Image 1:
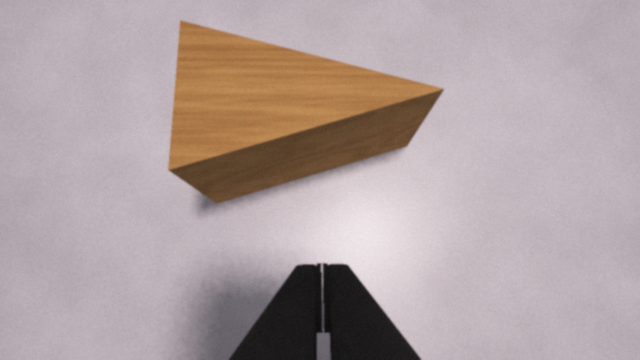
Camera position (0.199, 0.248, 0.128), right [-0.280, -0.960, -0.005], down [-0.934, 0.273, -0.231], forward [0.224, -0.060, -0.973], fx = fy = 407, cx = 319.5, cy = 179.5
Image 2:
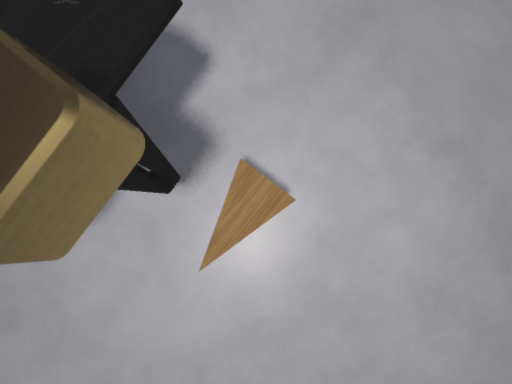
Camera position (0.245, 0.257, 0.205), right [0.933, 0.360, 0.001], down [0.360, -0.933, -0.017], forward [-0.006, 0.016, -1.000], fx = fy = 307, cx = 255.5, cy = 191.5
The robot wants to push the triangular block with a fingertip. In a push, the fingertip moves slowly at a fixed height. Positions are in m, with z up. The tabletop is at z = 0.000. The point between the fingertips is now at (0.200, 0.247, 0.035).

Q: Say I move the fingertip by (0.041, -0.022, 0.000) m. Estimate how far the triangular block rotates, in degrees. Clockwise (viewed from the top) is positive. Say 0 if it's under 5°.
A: -25
